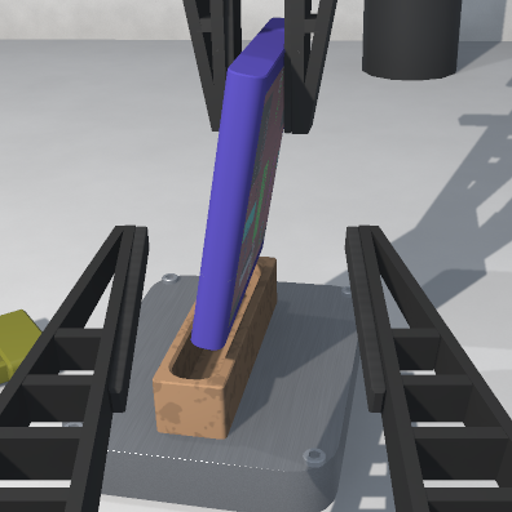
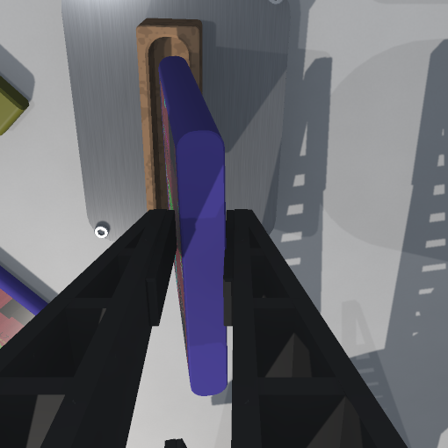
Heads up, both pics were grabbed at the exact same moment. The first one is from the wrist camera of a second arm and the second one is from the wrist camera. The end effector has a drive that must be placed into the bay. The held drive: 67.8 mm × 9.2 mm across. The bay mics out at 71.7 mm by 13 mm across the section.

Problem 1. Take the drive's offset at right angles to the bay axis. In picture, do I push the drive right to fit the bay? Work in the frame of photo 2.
No
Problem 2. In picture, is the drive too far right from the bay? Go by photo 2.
Yes
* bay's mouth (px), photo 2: (171, 146)
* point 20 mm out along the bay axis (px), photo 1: (219, 251)
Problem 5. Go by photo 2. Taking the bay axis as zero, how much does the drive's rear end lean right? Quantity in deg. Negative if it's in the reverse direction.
9.6
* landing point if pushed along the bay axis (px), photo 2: (181, 152)
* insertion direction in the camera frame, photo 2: [0.00, -0.49, 0.87]
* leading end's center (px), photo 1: (230, 288)
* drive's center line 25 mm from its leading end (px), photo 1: (242, 212)
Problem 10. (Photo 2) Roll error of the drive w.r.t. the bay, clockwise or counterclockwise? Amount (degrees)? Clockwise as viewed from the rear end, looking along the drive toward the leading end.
1.7° counterclockwise
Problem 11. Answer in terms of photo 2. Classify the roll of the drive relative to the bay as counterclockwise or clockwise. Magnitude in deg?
1.7° counterclockwise
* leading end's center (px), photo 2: (179, 161)
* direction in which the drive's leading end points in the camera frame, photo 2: [-0.17, -0.49, 0.86]
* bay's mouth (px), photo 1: (222, 310)
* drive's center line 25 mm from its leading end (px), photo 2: (185, 192)
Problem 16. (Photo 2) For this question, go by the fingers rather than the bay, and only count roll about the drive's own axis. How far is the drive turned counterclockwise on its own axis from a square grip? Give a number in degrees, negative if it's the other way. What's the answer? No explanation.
0.0
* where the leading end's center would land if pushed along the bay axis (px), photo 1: (231, 314)
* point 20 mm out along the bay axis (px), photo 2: (164, 168)
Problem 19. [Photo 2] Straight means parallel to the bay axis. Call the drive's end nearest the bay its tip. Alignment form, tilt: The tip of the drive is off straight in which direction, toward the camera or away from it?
The tip is off straight by 3.3° away from the camera.
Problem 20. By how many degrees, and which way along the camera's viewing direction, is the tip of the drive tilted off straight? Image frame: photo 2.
3.3° away from the camera
